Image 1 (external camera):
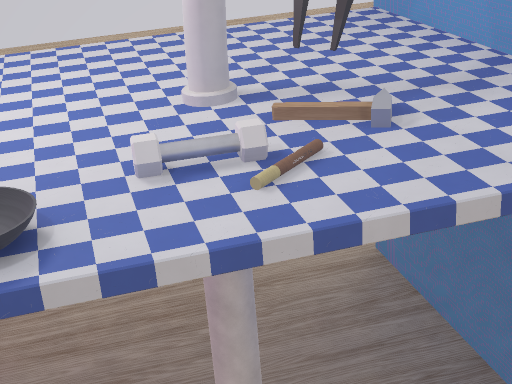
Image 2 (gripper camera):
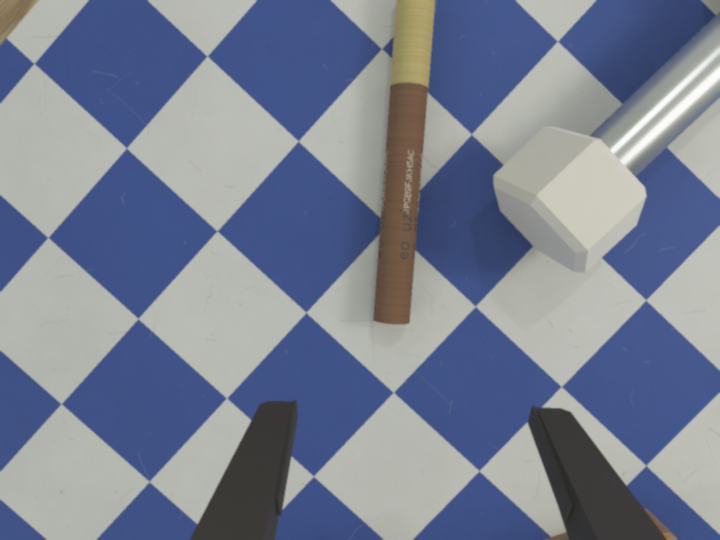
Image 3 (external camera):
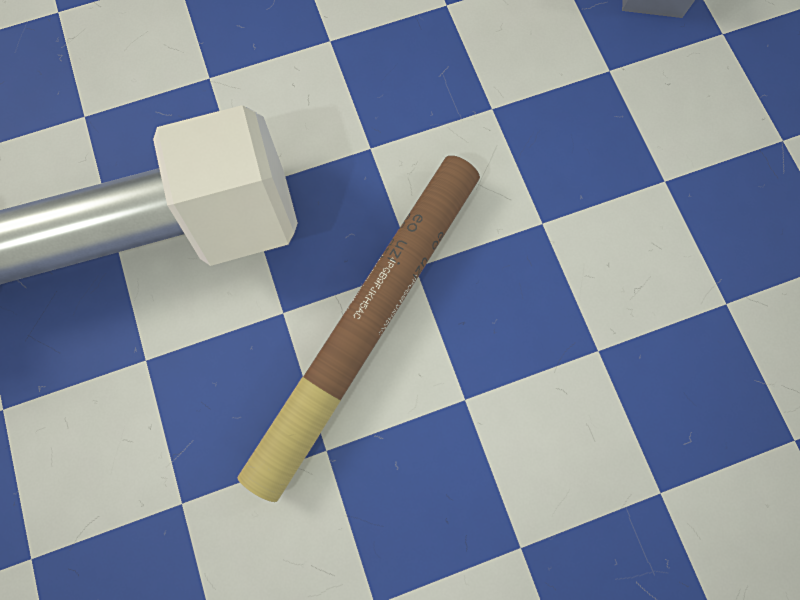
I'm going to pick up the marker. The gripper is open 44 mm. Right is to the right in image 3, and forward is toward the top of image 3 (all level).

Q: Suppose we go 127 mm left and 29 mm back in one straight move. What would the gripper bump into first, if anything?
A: Nothing
